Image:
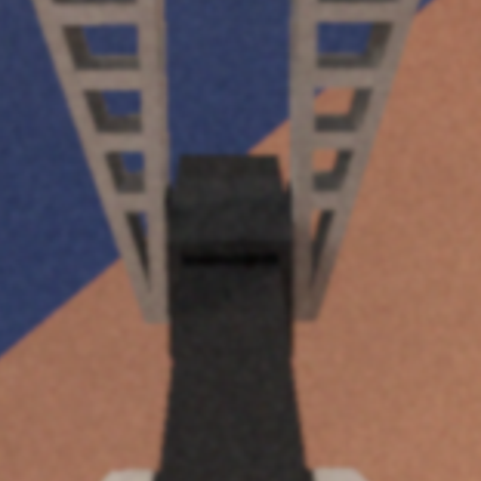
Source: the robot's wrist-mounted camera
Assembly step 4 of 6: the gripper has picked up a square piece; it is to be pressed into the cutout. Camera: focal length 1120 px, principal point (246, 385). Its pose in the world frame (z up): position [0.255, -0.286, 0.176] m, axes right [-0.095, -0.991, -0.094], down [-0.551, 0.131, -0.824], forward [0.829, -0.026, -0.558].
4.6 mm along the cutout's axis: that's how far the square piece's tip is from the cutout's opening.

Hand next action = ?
It's lined up and straight, so guide it straight in.
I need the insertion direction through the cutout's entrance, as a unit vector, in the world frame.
[0.98, -0.06, -0.18]
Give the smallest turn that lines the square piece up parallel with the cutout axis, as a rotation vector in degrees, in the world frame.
[0, 0, 0]
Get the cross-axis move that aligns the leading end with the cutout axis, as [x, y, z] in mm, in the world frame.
[0.0, 0.0, 0.2]
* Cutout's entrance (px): (230, 300)
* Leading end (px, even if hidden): (231, 311)
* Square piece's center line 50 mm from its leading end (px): (232, 445)
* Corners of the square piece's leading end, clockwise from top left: (186, 270), (274, 269), (274, 351), (188, 352)
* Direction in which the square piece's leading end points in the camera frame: [-0.02, -0.40, 0.92]
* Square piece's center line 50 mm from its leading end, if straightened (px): (232, 445)
